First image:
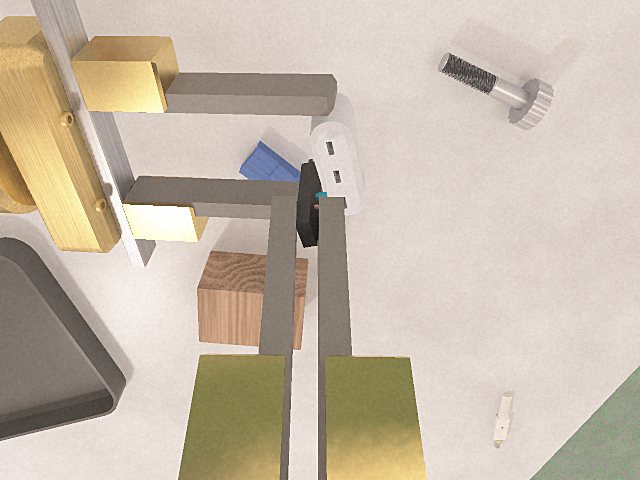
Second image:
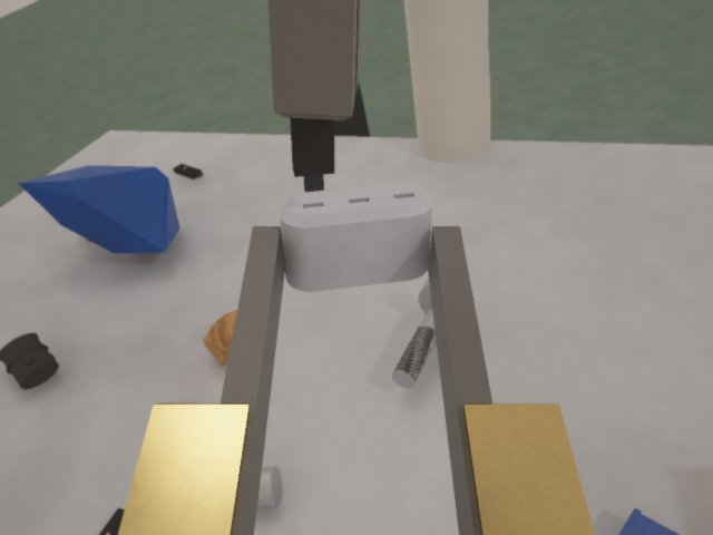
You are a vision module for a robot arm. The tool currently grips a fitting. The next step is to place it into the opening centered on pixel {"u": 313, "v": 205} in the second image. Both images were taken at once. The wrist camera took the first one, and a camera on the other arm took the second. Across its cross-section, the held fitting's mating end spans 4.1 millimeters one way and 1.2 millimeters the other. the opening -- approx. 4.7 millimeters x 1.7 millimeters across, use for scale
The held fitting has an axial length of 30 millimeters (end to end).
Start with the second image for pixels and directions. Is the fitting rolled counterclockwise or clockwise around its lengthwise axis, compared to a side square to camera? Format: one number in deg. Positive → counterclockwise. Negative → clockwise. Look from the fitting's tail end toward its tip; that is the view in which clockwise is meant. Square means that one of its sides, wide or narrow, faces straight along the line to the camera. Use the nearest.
8
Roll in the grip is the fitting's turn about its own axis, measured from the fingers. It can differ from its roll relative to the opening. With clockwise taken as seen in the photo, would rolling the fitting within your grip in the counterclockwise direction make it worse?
Yes
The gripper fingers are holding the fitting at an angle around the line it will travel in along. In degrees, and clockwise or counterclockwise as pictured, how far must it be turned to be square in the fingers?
16 degrees, clockwise
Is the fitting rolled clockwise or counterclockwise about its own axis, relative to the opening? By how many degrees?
Counterclockwise, 2°
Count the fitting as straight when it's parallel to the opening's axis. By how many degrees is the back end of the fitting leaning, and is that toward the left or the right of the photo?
2°, toward the right.
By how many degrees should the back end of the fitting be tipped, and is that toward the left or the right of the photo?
2°, toward the left.
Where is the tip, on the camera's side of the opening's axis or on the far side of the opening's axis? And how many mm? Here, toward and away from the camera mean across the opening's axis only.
Camera's side, 5 mm
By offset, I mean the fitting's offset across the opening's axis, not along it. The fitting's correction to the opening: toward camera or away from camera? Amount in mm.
Away from camera, 5 mm.
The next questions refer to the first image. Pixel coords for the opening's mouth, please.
(330, 148)
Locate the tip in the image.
(312, 164)
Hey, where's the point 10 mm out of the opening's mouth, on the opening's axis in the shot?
(329, 167)
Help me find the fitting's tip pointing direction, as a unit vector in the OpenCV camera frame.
[0.04, -0.69, 0.72]
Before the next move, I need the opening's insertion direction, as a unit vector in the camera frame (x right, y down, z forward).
[0.03, -0.66, 0.75]
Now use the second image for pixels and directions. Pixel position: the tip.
(314, 190)
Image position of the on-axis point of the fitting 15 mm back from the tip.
(312, 125)
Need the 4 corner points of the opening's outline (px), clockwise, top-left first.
(302, 204), (323, 202), (324, 206), (303, 208)
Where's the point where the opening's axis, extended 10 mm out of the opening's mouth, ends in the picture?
(310, 165)
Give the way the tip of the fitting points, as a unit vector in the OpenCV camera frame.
[-0.02, 0.78, 0.63]
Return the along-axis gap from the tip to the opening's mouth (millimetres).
7 mm
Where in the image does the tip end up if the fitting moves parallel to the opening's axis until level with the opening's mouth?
(315, 217)
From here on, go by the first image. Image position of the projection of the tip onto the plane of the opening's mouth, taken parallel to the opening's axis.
(313, 151)
